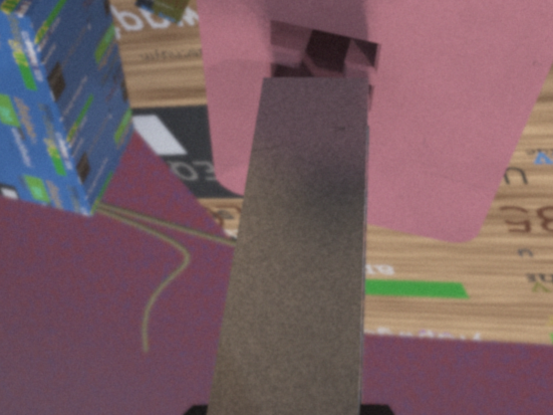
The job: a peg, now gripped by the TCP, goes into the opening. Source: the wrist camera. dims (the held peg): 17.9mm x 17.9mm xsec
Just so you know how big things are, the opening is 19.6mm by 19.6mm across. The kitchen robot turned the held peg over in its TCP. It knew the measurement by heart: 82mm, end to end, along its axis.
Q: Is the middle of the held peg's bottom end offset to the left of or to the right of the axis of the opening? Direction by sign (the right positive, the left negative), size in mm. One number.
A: 2.0

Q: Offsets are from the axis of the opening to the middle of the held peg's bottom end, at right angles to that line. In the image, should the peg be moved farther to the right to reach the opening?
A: No

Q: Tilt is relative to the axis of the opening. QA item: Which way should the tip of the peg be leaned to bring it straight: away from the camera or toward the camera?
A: The tip should be leaned 8° toward the camera.

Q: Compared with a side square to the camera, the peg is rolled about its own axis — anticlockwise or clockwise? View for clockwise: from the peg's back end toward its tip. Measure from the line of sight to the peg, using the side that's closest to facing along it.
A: anticlockwise

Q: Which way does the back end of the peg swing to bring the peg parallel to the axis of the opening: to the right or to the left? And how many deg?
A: 9 deg left

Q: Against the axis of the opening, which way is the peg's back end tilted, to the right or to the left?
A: right

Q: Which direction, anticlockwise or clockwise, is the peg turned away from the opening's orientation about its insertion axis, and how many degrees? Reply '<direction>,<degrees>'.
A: anticlockwise,7

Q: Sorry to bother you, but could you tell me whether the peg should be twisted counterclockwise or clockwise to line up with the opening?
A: Clockwise

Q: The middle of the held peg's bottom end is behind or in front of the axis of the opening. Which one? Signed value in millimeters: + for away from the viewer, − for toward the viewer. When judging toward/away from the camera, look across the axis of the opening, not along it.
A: 0.2

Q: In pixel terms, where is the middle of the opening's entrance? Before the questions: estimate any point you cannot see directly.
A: (320, 67)

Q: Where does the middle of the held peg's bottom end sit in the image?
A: (319, 108)

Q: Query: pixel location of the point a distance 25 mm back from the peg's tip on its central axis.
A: (308, 228)

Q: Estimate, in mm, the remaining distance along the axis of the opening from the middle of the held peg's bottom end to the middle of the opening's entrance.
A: 8.7 mm

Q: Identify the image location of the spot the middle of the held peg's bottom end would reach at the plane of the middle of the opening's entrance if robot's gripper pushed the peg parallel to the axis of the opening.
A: (330, 71)

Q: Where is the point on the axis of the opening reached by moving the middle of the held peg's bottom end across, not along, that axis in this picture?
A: (308, 104)

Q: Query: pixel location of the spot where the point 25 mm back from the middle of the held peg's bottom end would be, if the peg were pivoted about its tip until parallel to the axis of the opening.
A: (279, 234)
